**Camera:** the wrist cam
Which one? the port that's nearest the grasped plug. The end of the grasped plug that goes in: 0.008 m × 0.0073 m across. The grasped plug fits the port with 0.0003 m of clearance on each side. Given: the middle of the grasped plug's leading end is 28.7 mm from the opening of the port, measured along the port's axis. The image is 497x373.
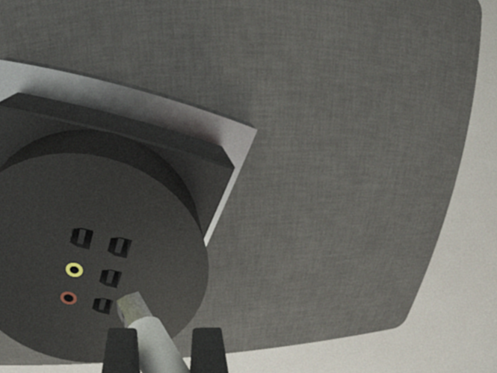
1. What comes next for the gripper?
Tilt the grasped plug's tail end 23.2 degrees left and 2.6 degrees towards the camera, pivoting on its leading end. Twist it 17.8 degrees clockwise, as seen from its tail end. Move the grasped plug 4.4 mm left and 1.9 mm towards the camera. Then guide it straight in.
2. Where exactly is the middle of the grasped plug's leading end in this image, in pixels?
(127, 303)
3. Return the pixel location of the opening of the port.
(119, 247)
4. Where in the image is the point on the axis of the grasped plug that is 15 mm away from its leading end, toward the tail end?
(146, 338)
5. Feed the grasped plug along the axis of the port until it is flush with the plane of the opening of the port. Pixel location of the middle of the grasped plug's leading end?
(130, 252)
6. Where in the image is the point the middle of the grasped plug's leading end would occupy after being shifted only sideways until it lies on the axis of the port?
(113, 297)
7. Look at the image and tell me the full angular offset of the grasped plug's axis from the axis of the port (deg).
23.4
